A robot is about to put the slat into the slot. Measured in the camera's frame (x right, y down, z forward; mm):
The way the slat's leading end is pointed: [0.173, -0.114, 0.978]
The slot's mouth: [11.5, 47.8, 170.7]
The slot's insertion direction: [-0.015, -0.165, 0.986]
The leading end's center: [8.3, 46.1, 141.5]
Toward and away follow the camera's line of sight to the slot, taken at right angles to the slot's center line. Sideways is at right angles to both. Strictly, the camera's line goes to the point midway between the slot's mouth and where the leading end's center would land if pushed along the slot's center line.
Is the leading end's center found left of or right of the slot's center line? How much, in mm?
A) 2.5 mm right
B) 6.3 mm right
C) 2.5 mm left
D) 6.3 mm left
C

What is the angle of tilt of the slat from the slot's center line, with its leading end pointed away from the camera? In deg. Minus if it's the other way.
+5

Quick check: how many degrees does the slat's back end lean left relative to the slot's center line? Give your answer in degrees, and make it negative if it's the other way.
+10

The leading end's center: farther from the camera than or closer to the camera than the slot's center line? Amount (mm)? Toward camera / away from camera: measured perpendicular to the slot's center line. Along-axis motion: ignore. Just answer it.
closer, 7.0 mm
